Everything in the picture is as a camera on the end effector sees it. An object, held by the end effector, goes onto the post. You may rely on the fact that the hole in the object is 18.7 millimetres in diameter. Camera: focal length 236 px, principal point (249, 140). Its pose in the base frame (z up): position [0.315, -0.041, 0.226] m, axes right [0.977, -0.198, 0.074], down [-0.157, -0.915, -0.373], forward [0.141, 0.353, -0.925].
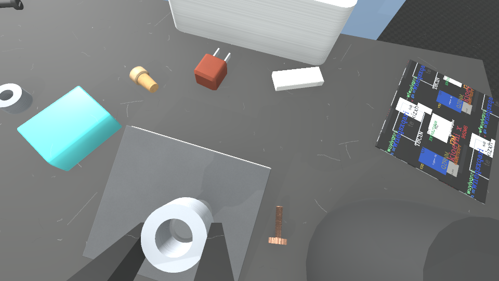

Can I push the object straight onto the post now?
Yes. It's lined up and straight, so slide it straight on.
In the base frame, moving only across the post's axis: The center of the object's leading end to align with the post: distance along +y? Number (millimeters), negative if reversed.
-0.1
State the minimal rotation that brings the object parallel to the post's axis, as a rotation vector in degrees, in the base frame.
[0, 0, 0]
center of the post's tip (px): (186, 225)
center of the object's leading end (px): (185, 226)
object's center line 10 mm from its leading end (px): (180, 231)
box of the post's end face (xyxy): [174, 213, 198, 238]
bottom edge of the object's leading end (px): (185, 255)
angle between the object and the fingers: 20.5°
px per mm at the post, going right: 1.7
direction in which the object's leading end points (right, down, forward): [0.02, 0.07, 1.00]
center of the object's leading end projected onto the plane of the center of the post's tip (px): (186, 225)
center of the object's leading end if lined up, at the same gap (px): (185, 226)
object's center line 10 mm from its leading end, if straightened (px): (180, 231)
